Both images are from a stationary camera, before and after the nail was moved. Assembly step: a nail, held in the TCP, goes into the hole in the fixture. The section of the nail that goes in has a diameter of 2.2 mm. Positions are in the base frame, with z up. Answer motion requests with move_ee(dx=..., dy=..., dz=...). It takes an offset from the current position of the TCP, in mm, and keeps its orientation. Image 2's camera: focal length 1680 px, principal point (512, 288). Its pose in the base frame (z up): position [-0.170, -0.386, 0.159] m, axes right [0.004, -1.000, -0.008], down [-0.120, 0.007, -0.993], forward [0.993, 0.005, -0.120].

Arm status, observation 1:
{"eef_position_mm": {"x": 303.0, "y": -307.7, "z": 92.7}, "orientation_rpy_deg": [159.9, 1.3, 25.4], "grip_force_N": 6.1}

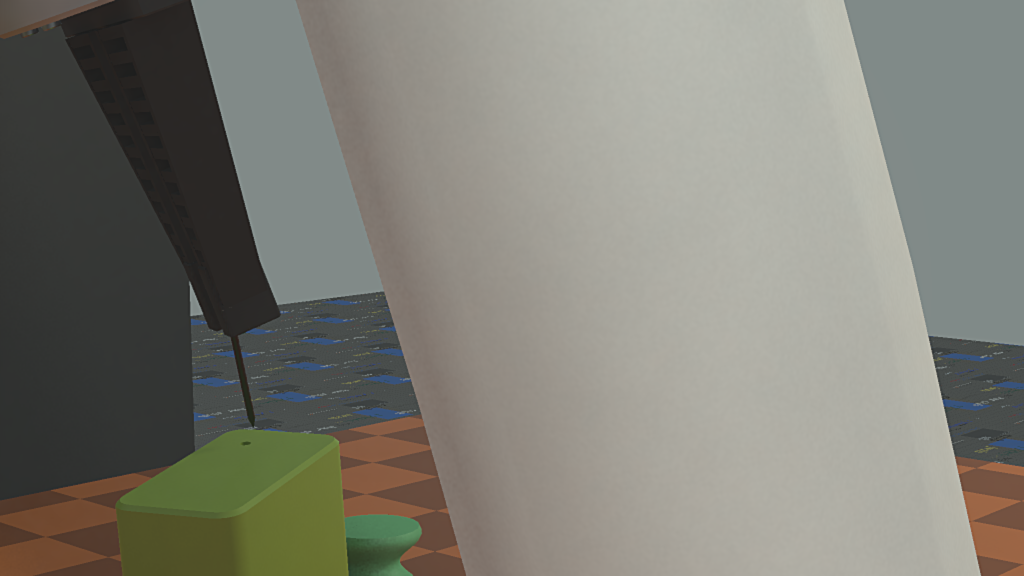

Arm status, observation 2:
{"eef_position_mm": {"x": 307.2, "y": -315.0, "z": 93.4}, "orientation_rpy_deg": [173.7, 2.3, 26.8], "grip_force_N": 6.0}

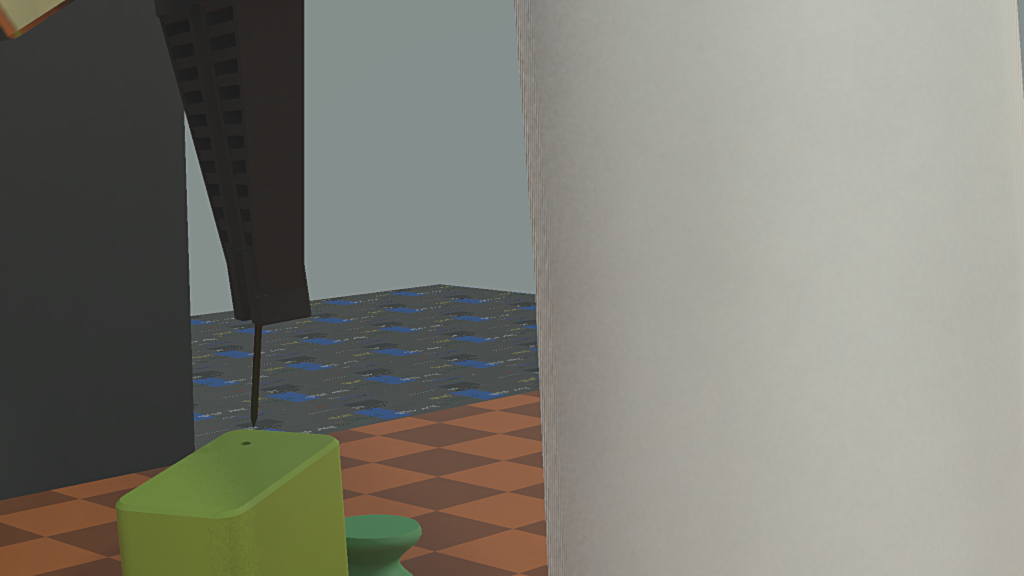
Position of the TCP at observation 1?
{"x": 303.0, "y": -307.7, "z": 92.7}
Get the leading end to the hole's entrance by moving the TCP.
move_ee(dx=0.2, dy=2.6, dz=-4.9)
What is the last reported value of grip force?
6.0 N
